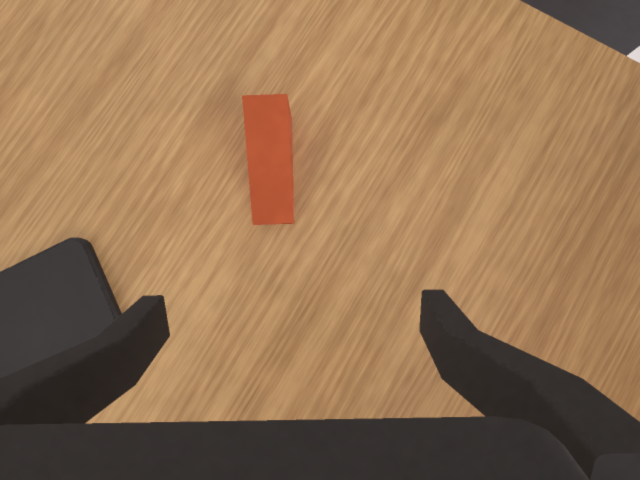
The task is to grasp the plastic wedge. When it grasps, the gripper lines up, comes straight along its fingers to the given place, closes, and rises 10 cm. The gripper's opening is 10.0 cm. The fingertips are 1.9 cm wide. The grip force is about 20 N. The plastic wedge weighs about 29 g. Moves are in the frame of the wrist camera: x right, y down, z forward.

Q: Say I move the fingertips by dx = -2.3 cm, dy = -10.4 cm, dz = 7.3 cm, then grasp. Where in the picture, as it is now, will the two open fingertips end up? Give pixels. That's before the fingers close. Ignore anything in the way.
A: (176, 113) and (347, 108)

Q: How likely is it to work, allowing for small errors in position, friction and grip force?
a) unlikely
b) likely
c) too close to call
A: c
